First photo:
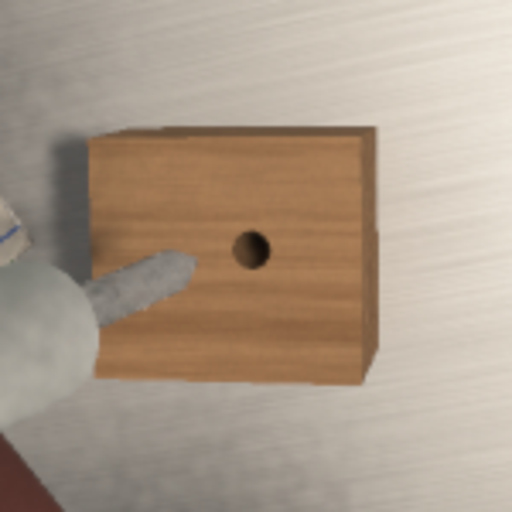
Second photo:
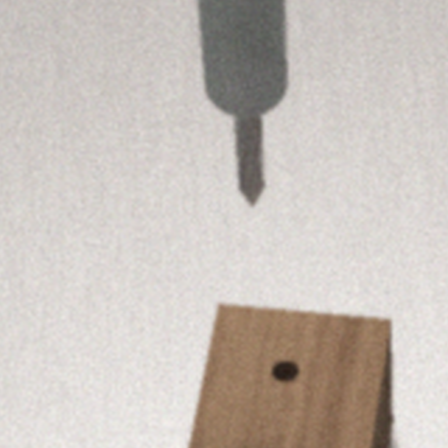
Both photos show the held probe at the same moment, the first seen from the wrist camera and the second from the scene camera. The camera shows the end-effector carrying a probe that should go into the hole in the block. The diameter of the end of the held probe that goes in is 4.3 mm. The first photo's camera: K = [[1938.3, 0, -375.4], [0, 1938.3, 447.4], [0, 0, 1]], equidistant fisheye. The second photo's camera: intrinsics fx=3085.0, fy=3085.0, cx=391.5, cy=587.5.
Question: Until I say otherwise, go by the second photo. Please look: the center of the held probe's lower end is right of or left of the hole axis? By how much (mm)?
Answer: 3 mm left
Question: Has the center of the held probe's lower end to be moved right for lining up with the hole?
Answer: Yes
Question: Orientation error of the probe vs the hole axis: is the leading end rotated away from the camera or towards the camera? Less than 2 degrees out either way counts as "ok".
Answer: Away
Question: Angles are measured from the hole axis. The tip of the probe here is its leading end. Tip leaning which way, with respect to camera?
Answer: Away from the camera.
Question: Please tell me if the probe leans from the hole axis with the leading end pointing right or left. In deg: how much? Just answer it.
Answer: 1 degree left
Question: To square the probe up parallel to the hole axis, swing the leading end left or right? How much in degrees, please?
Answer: 1 degree right
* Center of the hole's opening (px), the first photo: (251, 250)
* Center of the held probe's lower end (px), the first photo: (195, 260)
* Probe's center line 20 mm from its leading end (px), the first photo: (114, 296)
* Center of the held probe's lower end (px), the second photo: (252, 205)
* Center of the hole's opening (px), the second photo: (285, 371)
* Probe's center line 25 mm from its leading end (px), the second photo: (248, 123)
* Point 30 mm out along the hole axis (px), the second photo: (277, 253)
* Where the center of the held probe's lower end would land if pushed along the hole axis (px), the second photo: (265, 370)
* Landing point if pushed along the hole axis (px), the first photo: (249, 222)
